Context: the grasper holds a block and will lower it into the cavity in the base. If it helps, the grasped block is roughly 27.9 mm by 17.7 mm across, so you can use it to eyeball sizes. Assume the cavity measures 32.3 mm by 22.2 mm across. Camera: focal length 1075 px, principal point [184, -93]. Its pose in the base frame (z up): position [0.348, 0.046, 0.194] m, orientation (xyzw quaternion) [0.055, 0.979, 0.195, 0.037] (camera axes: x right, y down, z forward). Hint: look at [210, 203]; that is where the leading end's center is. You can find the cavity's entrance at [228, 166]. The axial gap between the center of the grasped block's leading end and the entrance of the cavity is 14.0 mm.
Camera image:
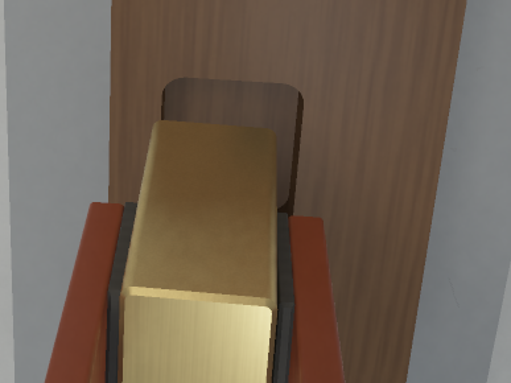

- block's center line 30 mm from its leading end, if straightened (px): [202, 361]
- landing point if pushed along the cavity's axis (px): [212, 147]
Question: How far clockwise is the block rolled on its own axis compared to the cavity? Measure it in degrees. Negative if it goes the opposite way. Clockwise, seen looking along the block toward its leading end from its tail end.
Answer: 0
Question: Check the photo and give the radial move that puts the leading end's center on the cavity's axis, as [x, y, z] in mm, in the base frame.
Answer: [-2.1, 3.9, 0.0]
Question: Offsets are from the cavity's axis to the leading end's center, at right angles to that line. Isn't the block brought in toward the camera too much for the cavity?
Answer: Yes
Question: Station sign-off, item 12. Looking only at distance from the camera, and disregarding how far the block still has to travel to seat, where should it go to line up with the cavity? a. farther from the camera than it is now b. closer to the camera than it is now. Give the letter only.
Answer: a
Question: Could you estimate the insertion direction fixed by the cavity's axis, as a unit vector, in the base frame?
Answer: [0.00, 0.00, -1.00]
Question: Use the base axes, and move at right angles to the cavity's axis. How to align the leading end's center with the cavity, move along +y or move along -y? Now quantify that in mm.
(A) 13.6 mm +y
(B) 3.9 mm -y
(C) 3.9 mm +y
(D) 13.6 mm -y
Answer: C
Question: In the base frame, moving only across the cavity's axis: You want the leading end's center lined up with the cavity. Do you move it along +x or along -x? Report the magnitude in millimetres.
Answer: -x, 2.1 mm
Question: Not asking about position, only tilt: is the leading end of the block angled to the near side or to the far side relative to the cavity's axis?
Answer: far side
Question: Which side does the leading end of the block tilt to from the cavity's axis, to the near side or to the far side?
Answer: far side
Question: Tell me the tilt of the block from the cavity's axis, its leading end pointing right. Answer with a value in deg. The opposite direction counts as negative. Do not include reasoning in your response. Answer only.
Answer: 1
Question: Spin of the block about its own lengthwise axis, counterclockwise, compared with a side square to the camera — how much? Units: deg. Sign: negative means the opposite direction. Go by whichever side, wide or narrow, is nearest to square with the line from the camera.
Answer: 1
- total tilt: 3°
